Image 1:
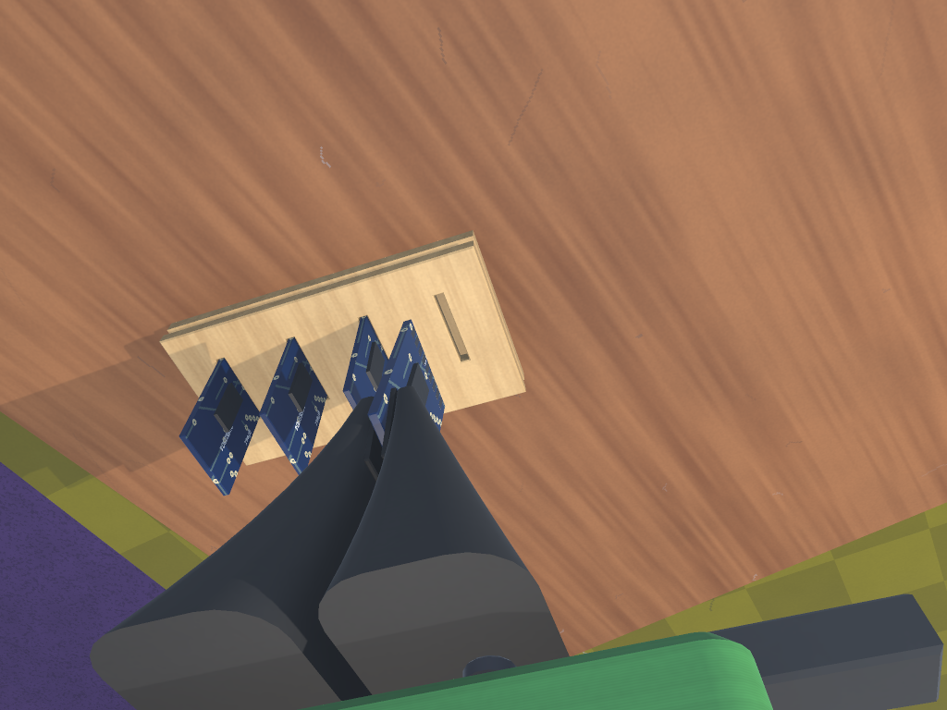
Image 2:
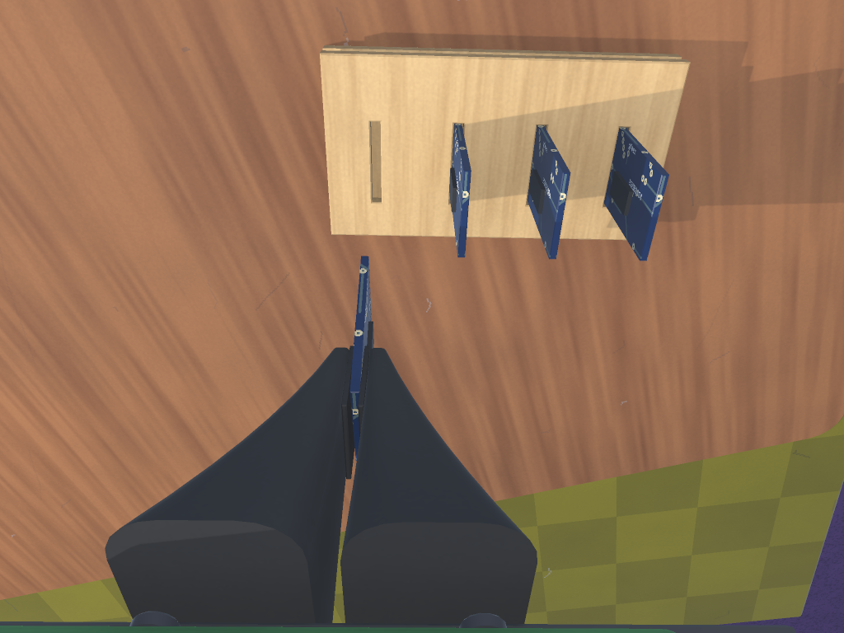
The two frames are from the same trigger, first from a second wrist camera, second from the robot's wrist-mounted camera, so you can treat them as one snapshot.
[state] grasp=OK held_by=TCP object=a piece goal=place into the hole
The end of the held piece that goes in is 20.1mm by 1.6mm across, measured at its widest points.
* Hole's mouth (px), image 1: (451, 329)
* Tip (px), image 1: (425, 364)
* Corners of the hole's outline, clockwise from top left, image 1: (433, 296), (442, 293), (469, 359), (460, 362)
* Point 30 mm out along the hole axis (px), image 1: (449, 401)
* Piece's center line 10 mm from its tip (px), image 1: (418, 388)
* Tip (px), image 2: (366, 292)
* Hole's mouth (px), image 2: (376, 163)
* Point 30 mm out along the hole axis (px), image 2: (368, 214)
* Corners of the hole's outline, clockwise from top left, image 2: (370, 121), (380, 122), (381, 202), (371, 202)
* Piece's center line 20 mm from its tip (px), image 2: (362, 361)
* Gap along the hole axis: 37 mm
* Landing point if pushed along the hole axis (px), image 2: (375, 219)
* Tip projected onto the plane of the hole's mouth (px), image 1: (432, 278)

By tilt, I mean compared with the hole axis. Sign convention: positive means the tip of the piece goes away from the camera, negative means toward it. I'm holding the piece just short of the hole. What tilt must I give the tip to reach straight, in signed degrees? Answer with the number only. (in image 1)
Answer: -8

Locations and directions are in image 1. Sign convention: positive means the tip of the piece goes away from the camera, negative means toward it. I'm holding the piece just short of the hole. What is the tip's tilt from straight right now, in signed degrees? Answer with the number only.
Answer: 8

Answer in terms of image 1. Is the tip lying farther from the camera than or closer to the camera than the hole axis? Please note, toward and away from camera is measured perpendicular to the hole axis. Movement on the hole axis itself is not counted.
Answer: Closer

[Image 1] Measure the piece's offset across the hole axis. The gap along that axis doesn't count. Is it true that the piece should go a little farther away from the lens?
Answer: Yes

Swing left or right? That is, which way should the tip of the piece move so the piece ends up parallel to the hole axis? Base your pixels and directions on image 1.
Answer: Left

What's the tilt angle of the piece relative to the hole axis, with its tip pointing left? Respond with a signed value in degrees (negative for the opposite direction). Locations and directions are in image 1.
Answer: -4

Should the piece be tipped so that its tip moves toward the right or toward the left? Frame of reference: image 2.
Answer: Its tip should move toward the right.
